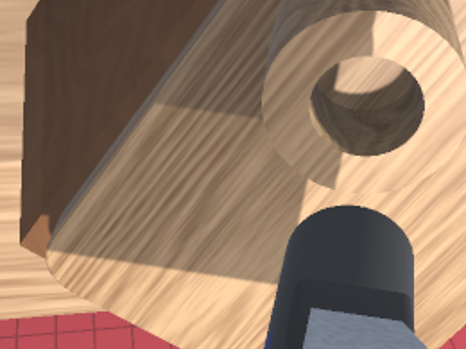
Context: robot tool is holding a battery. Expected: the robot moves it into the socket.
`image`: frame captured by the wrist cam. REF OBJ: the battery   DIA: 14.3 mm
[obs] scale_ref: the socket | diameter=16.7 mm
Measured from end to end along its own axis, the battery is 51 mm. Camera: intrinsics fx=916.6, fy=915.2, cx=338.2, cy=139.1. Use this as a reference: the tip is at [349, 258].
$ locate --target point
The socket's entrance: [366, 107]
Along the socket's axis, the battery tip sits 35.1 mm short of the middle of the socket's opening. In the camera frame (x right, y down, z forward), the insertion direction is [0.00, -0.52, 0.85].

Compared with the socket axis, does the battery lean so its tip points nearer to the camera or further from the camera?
further
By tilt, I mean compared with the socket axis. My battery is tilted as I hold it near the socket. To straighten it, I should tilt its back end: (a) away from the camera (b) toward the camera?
a
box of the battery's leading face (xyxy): [286, 203, 414, 310]
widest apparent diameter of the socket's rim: 115 px
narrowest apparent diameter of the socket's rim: 100 px
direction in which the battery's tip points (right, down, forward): [0.07, -0.44, 0.89]
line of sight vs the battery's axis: 33.9 deg
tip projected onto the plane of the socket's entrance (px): [347, 104]
